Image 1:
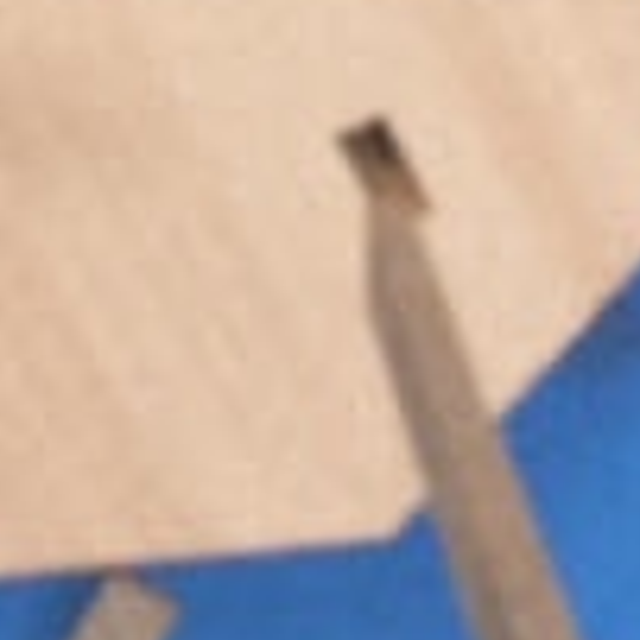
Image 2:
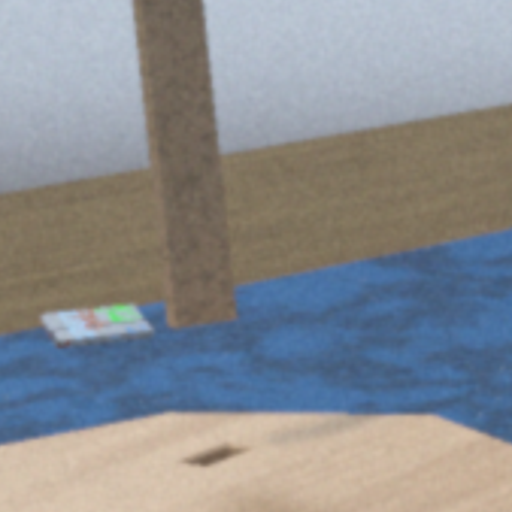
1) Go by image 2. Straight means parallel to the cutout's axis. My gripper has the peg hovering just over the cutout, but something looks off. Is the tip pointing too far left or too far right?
Too far right.

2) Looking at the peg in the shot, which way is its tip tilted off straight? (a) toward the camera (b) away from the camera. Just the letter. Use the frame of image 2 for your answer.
a

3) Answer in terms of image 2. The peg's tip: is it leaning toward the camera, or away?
toward
